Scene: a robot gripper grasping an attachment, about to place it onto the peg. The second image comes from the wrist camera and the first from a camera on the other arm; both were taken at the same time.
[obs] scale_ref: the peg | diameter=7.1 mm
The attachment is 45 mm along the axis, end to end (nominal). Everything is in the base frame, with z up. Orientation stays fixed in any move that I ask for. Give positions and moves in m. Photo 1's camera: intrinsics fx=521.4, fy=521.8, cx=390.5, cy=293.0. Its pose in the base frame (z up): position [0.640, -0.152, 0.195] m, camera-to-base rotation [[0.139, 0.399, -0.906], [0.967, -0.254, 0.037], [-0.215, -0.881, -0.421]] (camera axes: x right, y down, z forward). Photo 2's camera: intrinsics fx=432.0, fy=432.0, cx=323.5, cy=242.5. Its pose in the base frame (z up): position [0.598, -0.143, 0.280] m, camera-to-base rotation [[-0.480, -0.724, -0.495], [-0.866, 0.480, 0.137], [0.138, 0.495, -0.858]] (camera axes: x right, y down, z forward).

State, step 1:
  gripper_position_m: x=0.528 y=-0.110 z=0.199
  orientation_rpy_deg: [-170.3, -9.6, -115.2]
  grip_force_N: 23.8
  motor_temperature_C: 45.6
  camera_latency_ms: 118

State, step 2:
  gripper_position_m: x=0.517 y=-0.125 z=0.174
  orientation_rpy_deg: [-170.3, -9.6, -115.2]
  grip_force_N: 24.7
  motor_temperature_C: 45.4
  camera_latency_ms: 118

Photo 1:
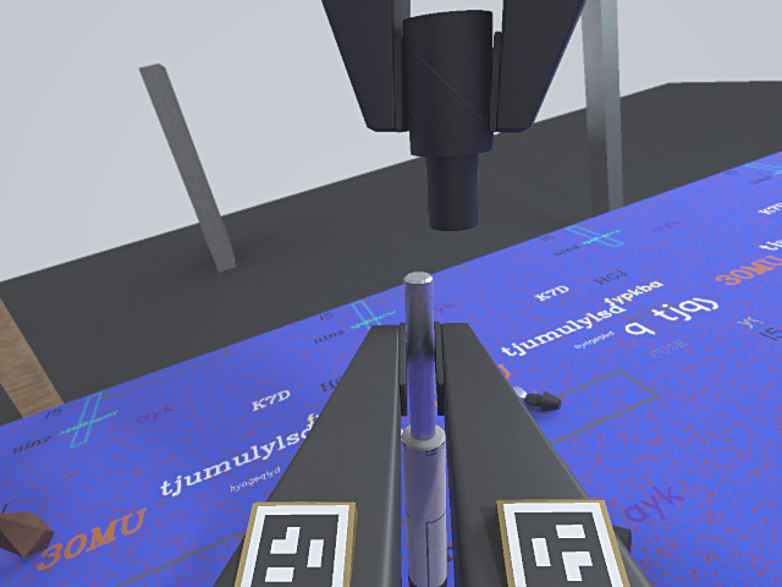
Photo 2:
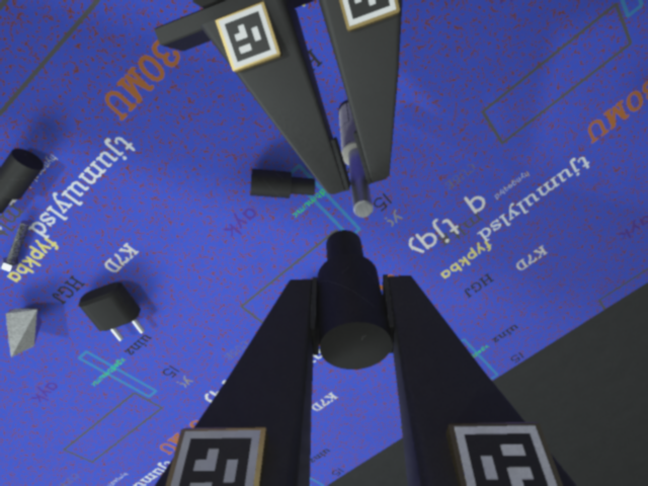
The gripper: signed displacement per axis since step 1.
x=-0.011 y=-0.015 z=-0.025
